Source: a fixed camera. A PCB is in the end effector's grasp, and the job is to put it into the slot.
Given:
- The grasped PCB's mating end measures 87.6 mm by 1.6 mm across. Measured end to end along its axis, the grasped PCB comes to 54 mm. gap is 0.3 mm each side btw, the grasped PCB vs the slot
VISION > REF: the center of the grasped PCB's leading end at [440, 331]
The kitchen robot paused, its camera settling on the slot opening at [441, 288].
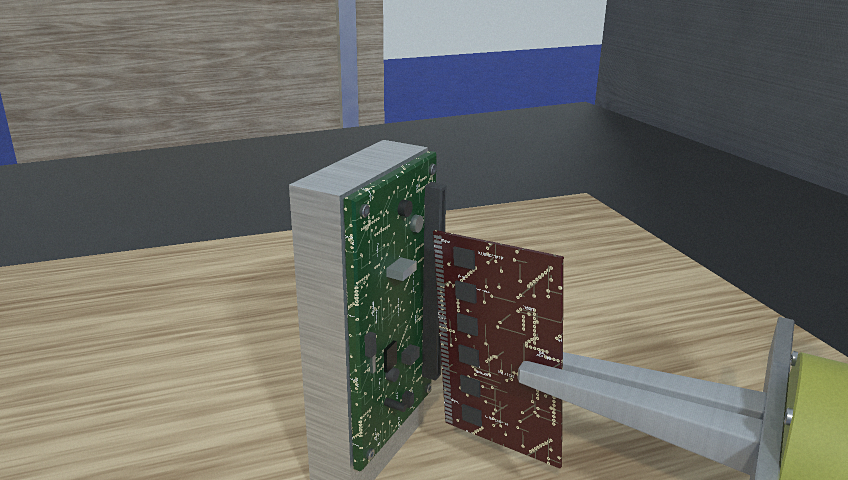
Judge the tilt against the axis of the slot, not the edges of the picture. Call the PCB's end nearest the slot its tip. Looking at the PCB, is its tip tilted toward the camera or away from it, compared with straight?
away

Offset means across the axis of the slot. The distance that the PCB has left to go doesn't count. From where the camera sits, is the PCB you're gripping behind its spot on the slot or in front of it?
In front

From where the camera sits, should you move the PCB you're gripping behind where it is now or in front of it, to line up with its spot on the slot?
Behind

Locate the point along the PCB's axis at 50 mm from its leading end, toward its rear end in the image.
[551, 365]

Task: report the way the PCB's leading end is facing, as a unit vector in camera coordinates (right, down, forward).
[-0.79, -0.17, 0.58]

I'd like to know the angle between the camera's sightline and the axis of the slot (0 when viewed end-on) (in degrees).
67°

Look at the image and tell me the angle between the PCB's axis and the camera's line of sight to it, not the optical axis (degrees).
57°

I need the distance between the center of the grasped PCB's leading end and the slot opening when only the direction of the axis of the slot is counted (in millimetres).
8.1 mm

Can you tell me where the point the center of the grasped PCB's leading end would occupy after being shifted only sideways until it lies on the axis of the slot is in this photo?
[458, 292]

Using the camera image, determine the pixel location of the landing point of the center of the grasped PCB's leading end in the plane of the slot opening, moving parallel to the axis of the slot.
[422, 326]
